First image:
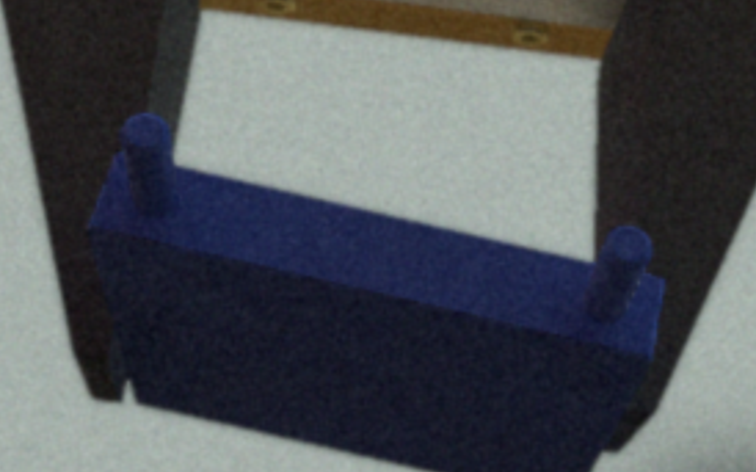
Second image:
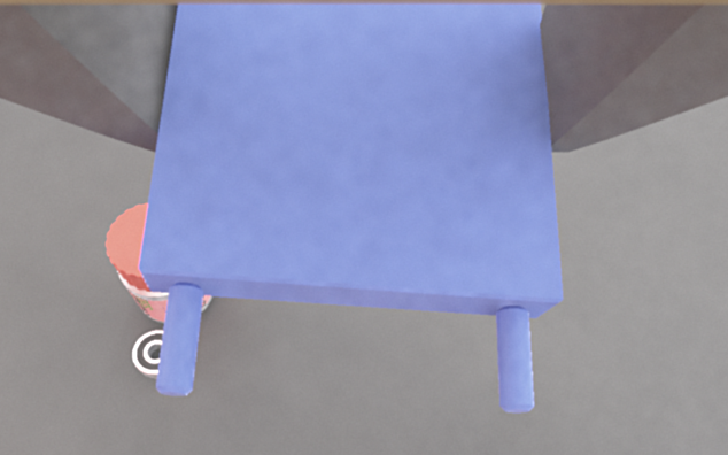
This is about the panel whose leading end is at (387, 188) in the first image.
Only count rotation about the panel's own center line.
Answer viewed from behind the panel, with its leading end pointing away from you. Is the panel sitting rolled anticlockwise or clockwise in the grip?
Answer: anticlockwise

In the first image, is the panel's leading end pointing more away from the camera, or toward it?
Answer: toward

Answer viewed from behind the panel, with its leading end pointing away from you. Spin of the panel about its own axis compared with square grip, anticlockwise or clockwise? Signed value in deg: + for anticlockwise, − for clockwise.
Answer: 8

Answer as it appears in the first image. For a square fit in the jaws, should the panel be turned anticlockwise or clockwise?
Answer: anticlockwise
